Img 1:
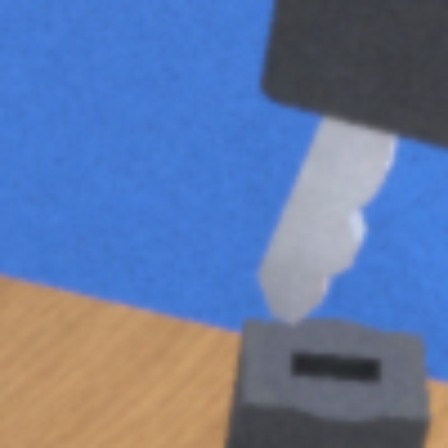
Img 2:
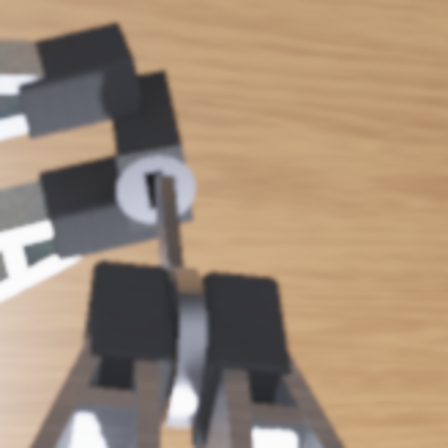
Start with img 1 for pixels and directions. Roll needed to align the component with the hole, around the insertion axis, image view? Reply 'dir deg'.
ccw 16
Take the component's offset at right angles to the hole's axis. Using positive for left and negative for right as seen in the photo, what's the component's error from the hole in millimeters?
+4.5 mm
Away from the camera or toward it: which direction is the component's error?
Away from the camera.
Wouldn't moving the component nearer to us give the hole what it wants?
Yes
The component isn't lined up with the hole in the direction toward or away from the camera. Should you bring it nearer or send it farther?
Nearer
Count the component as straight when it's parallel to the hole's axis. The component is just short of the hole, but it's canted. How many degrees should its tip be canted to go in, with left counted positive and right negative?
-11°
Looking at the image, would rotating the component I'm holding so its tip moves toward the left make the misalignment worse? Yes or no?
Yes
